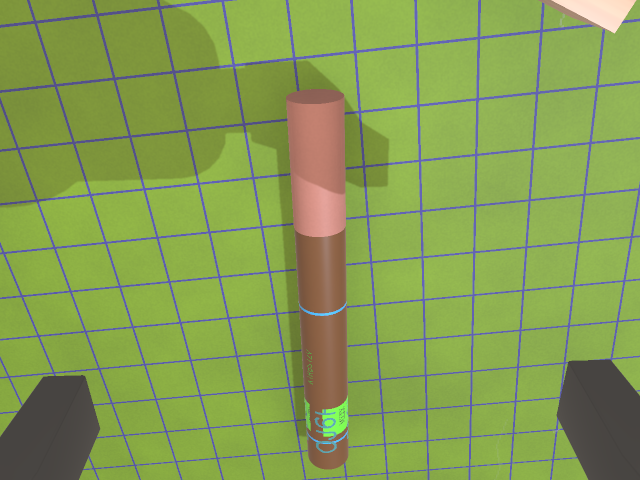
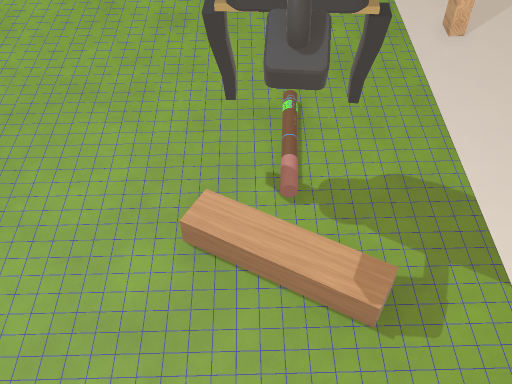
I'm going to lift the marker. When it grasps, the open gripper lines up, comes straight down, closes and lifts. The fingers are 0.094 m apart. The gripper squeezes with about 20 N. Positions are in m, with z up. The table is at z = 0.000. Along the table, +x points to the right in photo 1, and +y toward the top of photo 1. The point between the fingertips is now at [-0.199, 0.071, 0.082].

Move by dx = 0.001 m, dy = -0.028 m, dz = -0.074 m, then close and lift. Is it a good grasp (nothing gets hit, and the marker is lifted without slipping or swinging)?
Yes.

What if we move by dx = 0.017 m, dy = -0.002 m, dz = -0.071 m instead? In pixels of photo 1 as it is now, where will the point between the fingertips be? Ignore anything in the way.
[375, 236]
